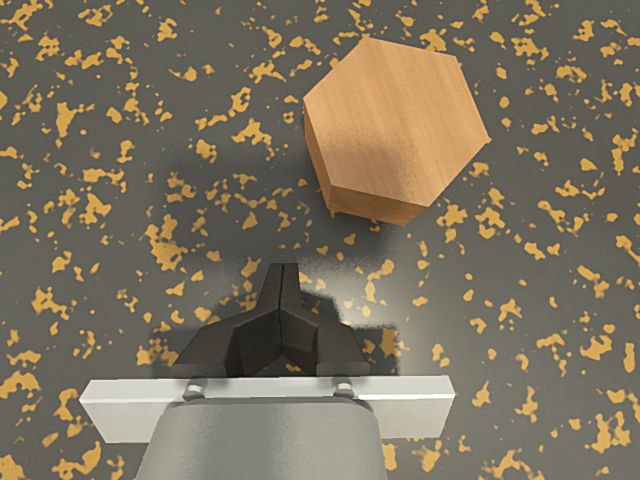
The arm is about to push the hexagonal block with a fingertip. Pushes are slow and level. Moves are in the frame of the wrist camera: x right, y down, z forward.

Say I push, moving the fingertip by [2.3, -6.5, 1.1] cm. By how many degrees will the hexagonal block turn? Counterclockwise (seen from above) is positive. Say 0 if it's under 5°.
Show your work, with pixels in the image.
The push goes from [285, 287] to [345, 120].
In the image, it goes mostly up.
The center of mass is at [386, 139]. Projected to the push's height, it's at [382, 147].
The push's line passes left of the center of mass.
Pushing up, left of the center of mass, turns it clockwise.
Answer: -37

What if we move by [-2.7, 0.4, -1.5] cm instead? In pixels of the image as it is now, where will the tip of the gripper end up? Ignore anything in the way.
[196, 306]

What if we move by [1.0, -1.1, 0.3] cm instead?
[312, 256]
